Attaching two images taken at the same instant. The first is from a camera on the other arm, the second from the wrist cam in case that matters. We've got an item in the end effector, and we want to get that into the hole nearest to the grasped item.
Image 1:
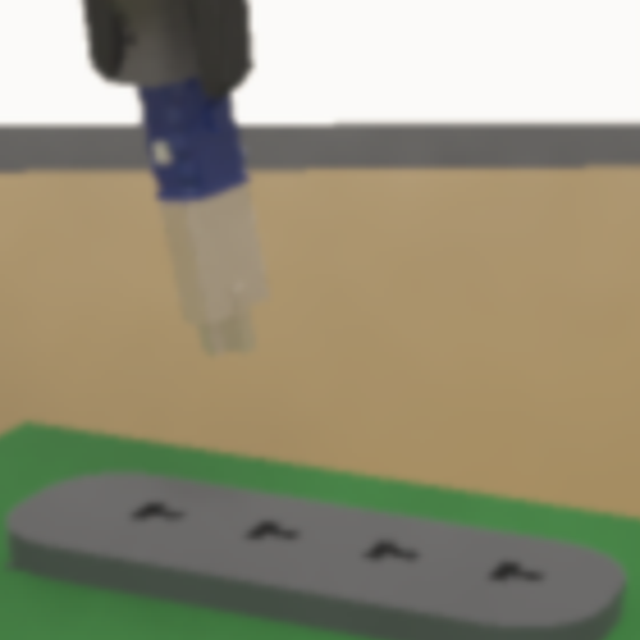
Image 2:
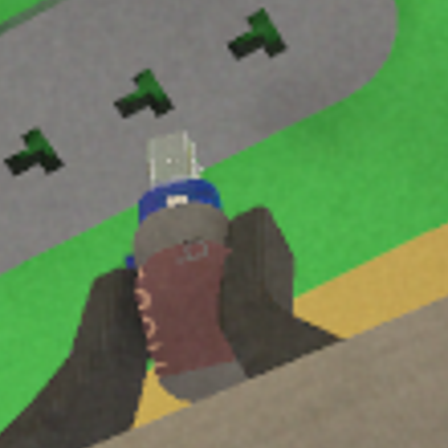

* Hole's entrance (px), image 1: x=275, y=532
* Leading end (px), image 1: x=235, y=349
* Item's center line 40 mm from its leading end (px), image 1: x=170, y=21
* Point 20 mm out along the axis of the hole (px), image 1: x=273, y=385
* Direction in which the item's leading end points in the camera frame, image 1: [0.13, 0.84, 0.52]
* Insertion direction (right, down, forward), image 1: [-0.03, 0.87, 0.49]
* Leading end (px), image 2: x=174, y=168
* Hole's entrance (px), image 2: x=140, y=99
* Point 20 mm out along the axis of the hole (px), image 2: x=134, y=170
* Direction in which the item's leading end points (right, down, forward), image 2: [-0.14, -0.30, 0.94]
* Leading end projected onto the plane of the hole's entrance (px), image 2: x=177, y=83
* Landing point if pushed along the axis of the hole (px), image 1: x=239, y=525
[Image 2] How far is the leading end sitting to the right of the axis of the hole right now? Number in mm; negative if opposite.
5
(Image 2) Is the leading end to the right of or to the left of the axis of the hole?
Right
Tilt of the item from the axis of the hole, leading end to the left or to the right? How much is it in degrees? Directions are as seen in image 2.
Left, 3 deg
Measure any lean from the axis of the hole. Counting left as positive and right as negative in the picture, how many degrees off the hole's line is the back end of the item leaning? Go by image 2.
-3°
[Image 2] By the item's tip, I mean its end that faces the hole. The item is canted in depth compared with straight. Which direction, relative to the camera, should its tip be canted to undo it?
Toward the camera
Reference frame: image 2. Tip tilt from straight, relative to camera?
9° away from the camera.
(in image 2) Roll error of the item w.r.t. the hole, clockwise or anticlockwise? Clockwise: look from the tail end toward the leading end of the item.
Clockwise
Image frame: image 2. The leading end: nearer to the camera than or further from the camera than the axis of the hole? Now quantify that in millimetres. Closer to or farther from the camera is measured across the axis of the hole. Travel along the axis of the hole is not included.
Nearer, 3 mm
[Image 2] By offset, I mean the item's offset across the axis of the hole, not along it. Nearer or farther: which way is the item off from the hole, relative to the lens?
Nearer
